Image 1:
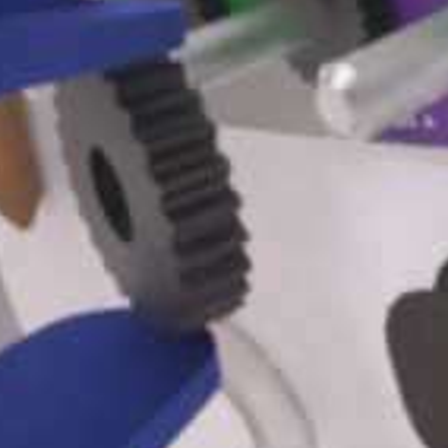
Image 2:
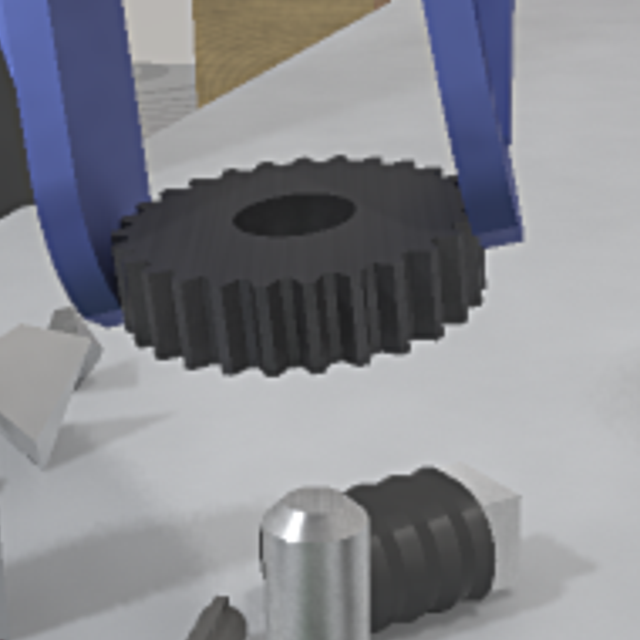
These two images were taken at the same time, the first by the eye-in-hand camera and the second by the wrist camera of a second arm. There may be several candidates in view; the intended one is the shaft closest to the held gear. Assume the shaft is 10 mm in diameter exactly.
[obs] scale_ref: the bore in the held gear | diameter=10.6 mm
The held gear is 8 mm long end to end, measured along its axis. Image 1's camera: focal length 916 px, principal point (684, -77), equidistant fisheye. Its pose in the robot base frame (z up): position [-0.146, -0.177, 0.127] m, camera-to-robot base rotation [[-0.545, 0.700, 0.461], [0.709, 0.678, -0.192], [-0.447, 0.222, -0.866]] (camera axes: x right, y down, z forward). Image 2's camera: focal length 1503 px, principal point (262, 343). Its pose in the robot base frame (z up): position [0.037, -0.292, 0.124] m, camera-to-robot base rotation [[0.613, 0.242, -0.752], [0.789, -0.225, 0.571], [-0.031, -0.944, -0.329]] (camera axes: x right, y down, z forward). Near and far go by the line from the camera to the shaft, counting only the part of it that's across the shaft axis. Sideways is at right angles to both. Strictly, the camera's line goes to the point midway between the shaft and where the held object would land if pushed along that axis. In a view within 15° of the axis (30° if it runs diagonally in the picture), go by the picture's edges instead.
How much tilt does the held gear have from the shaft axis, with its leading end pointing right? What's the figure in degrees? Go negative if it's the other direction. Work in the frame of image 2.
5
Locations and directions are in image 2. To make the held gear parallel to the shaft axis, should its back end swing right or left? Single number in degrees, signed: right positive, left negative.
5
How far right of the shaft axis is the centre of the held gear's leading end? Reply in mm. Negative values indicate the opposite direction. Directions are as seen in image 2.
-1
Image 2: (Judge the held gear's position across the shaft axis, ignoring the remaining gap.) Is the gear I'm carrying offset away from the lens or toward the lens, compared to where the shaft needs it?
It's offset toward the lens.
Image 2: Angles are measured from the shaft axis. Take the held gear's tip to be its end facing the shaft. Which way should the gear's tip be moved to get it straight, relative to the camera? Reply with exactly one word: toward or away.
toward
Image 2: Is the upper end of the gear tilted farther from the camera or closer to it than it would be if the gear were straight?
closer
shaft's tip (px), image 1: (333, 108)
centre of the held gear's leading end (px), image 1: (172, 173)
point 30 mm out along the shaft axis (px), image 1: (121, 216)
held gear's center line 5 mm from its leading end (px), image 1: (132, 187)
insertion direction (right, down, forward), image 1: [0.45, -0.22, 0.87]
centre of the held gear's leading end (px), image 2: (303, 297)
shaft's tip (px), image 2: (314, 499)
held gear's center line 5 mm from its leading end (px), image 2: (297, 243)
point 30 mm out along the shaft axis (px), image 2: (307, 187)
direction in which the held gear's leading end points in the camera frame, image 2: [0.11, 0.90, 0.41]
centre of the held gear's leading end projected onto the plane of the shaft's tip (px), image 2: (308, 516)
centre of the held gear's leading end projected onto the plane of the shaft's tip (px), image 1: (314, 103)
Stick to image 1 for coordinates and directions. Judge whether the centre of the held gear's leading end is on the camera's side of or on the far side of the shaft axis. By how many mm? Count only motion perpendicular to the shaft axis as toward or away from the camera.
3 mm to the far side
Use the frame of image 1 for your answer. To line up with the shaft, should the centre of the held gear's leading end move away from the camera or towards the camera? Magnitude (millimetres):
3 mm towards
